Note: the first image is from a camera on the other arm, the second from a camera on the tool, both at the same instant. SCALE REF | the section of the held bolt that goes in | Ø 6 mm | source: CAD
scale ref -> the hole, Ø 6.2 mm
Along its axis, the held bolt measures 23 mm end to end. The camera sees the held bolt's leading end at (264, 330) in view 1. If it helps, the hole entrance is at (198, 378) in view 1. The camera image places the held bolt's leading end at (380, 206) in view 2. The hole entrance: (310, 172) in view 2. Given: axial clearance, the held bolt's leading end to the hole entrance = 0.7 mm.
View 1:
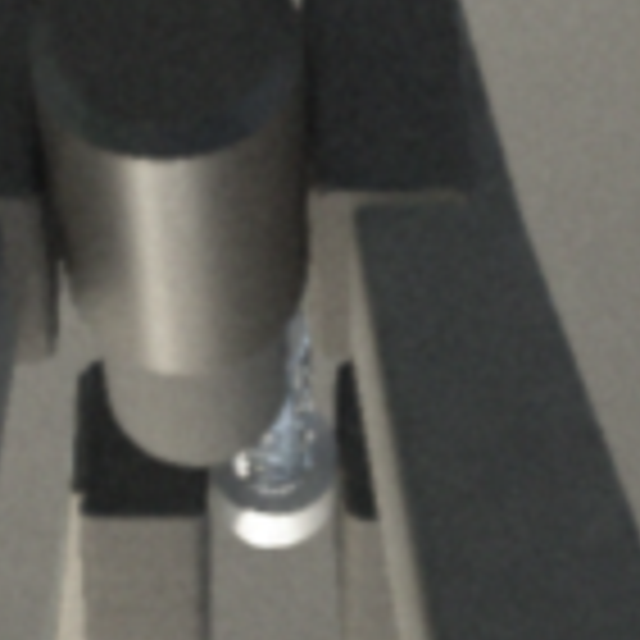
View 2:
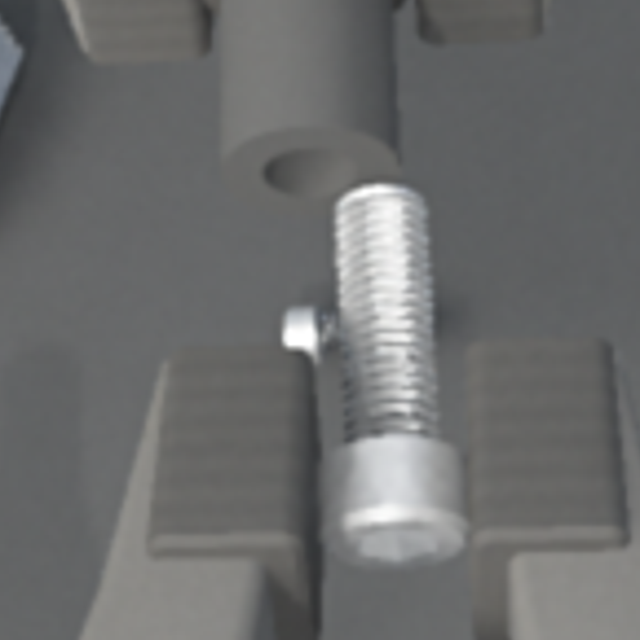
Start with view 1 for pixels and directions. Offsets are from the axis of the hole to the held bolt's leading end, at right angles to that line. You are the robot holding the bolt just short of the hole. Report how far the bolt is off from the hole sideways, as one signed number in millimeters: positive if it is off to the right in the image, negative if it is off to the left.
+4.5 mm

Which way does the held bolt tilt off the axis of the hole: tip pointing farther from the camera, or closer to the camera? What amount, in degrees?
1° closer

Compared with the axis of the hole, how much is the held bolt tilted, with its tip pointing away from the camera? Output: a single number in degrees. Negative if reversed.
-1

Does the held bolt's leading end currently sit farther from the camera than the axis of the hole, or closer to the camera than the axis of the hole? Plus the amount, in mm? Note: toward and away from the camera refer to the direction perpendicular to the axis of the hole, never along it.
3.4 mm farther

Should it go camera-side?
Yes.

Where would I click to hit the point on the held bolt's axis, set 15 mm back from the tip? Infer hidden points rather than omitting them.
(270, 432)

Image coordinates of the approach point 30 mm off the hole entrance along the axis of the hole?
(216, 571)

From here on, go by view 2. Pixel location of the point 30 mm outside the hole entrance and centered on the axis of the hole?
(321, 619)

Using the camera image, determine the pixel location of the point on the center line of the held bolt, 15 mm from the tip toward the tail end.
(390, 416)

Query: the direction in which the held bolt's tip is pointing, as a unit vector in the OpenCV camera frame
[-0.03, -0.84, 0.54]

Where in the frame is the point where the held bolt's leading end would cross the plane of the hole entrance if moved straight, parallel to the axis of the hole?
(380, 197)

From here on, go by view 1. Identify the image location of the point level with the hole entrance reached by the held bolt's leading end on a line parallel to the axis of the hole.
(264, 325)

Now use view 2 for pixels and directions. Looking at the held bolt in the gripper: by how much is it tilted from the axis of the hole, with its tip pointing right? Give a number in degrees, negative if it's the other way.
0

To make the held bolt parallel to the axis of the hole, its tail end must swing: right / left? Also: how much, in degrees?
0°
